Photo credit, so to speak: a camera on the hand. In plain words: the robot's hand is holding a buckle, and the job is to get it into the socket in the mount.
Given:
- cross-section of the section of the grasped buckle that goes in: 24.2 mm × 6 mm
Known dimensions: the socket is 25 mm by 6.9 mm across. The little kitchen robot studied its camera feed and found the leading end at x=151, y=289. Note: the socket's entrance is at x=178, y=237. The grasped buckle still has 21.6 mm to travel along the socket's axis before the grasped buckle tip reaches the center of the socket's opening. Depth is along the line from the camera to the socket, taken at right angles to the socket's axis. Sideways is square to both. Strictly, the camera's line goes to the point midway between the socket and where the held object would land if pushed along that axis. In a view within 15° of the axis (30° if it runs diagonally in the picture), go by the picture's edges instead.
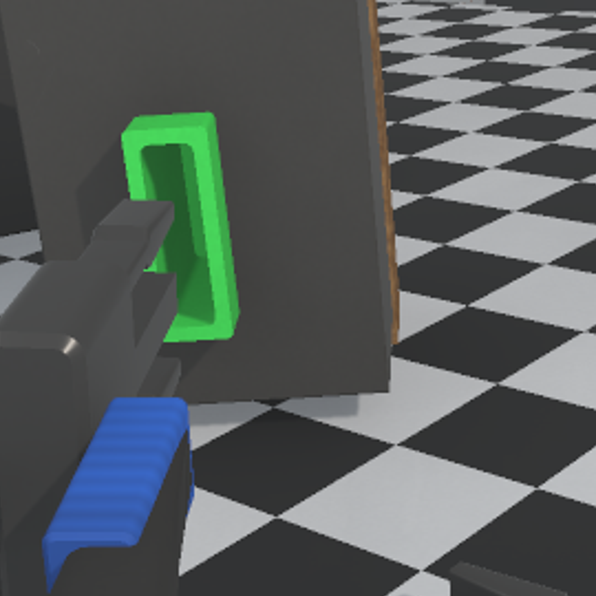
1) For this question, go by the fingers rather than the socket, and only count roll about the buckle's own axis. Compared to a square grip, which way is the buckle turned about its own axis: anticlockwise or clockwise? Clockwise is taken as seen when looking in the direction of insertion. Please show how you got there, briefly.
Across its leading end, its midline runs from x=125, y=288 to x=177, y=290
Square in the fingers, that would run from x=125, y=289 to x=177, y=290
So it's rolled about 2° clockwise
Final answer: Clockwise
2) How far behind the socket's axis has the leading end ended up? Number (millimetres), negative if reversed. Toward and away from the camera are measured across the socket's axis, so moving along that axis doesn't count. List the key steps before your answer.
Leading end at x=151, y=289, socket at x=178, y=237
Gap along the axis ≈ 21.6 mm
Pushed straight in, it lands at x=179, y=232
Its miss has a component of 5.7 px toward the viewer
Scale that way ≈ 7.2 px/mm
Offset = 5.7 / 7.2 = 0.8 mm
Final answer: -0.8
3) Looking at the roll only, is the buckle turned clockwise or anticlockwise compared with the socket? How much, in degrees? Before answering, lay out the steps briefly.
Across its leading end, its midline runs from x=125, y=288 to x=177, y=290
Matched to the socket, that would run from x=126, y=291 to x=177, y=288
So it's rolled about 6° clockwise
Final answer: Clockwise, 6°
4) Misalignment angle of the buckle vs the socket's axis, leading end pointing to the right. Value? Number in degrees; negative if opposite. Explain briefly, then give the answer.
Leading end at x=151, y=289
30 mm back along its center line: x=90, y=398
If it were straight, that would be at x=99, y=397
The difference has a component of 8.1 px to the left
At about 10.51 px/mm, that's 8.1 / 10.51 = 0.8 mm
Its tail end leans asin(0.8 / 30) = 2° that way, so its leading end points to the right
Final answer: 2
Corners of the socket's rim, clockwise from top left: x=138, y=145, x=192, y=142, x=216, y=325, x=165, y=328
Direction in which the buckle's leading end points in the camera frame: [0.02, -0.40, 0.91]
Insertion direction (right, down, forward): [-0.01, -0.40, 0.92]
